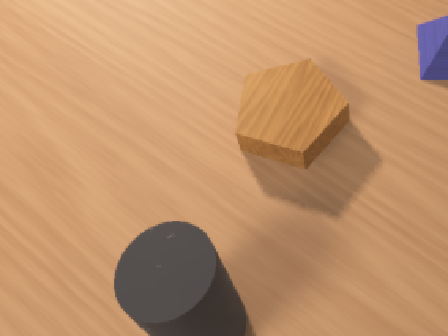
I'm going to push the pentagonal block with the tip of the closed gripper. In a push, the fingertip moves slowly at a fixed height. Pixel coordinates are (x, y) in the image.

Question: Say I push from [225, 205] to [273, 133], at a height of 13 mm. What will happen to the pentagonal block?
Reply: It slides along with almost no turn.

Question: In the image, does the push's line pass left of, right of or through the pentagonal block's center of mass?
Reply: Through it

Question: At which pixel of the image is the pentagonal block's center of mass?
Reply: [290, 111]

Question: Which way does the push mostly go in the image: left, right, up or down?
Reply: up
